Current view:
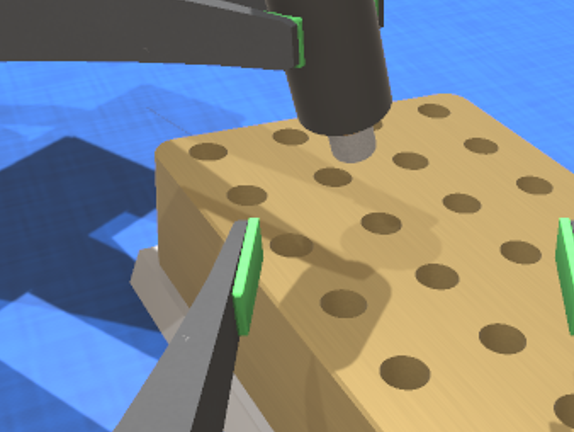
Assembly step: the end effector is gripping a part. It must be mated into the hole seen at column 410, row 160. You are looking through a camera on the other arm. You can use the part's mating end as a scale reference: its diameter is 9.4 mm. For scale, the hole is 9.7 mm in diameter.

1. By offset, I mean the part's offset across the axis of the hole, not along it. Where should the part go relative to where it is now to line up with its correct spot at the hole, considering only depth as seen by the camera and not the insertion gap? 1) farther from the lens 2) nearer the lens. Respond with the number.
1
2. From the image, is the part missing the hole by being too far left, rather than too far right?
Yes
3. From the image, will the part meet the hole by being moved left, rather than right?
No
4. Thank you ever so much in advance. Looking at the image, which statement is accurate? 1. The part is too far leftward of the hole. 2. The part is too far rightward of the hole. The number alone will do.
1
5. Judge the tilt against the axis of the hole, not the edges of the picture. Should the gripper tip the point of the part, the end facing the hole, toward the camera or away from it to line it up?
Toward the camera
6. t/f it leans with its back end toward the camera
true
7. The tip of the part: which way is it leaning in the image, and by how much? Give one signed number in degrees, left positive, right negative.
-13°
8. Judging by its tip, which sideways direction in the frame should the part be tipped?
Left
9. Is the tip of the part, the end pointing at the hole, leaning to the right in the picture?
Yes
